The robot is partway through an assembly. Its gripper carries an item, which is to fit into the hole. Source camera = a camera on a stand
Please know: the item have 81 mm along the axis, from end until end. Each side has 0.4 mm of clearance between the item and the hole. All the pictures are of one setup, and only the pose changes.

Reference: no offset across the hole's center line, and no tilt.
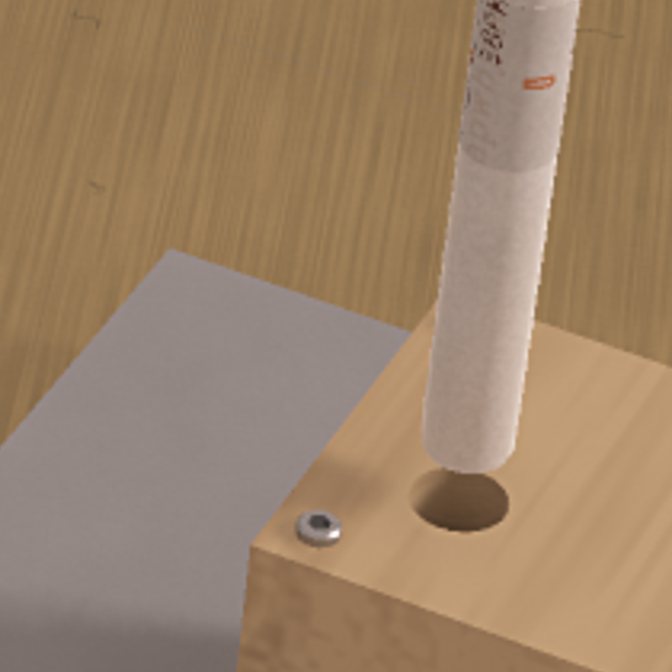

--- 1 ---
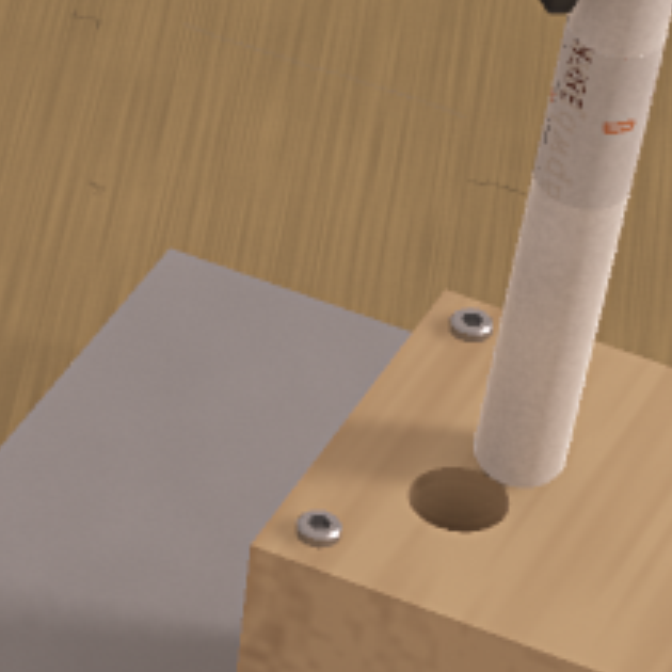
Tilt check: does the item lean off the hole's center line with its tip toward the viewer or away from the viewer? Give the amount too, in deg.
3° away
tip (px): [518, 458]
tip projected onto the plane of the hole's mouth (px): [517, 462]
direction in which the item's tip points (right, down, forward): [-0.13, 0.75, 0.65]
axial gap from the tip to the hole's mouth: 0.5 mm

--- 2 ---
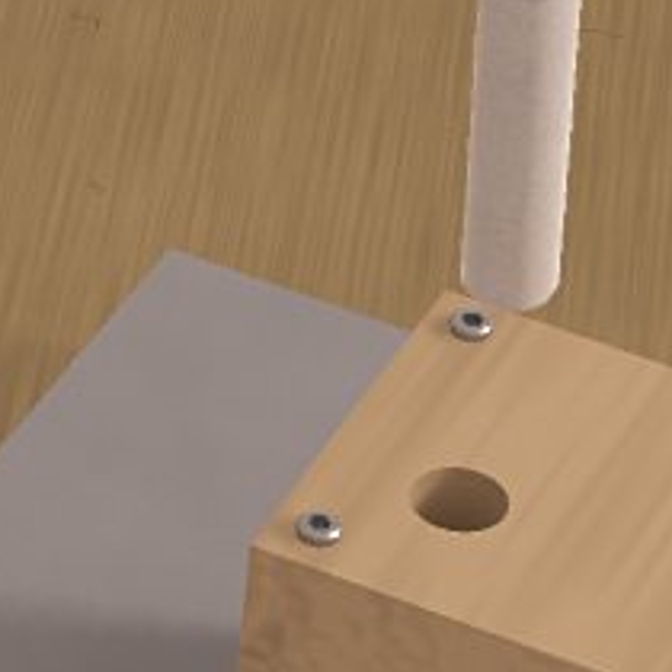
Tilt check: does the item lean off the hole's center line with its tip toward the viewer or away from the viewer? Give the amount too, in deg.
2° away
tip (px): [509, 284]
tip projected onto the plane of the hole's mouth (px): [478, 500]
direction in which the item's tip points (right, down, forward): [-0.02, 0.78, 0.63]
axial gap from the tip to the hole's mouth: 29.4 mm

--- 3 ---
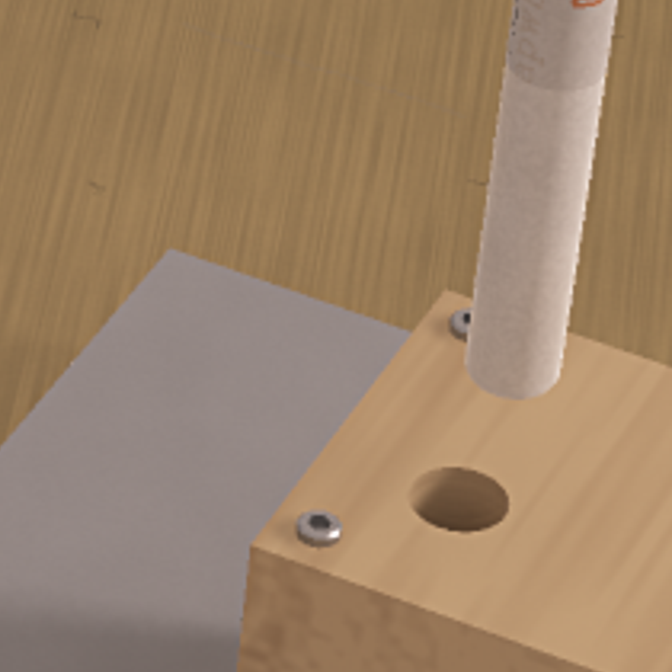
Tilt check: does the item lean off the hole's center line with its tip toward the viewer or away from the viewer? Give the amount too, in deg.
0°
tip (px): [511, 372]
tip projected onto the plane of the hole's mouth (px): [492, 500]
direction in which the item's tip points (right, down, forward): [-0.08, 0.79, 0.60]
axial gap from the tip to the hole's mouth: 17.6 mm

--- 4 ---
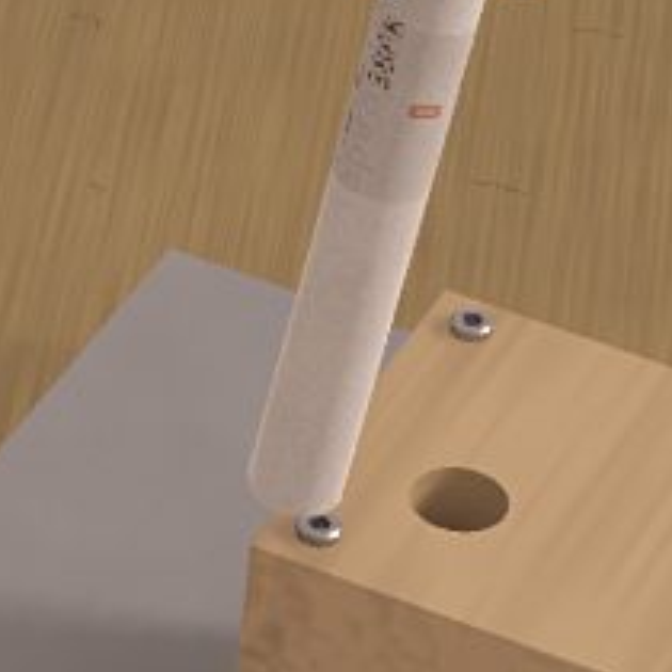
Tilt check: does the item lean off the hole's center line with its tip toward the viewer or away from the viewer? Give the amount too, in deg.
5° toward
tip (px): [292, 491]
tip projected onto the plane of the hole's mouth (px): [286, 545]
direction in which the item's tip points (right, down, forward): [-0.22, 0.82, 0.53]
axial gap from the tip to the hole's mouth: 7.5 mm
